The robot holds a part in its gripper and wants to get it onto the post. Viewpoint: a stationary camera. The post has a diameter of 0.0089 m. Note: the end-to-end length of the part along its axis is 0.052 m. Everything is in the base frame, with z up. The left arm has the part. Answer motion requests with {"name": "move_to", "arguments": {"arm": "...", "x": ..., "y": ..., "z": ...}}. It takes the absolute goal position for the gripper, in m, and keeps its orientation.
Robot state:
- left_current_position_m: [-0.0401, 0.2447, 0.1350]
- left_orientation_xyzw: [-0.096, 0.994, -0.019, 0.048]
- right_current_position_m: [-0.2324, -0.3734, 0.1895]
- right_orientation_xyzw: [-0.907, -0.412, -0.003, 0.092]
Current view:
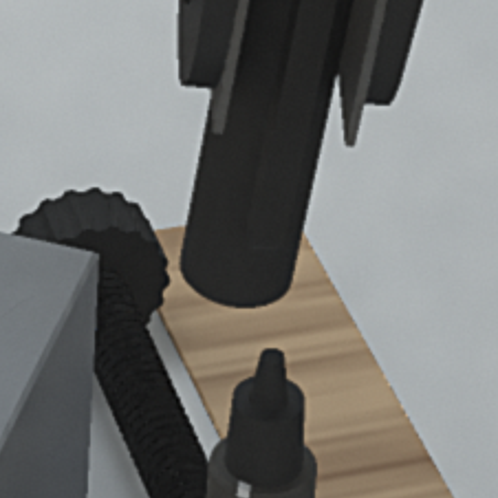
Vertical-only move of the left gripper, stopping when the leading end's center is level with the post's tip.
{"name": "move_to", "arguments": {"arm": "left", "x": -0.0401, "y": 0.2447, "z": 0.1235}}

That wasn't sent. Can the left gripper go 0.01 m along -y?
{"name": "move_to", "arguments": {"arm": "left", "x": -0.0401, "y": 0.2347, "z": 0.1350}}
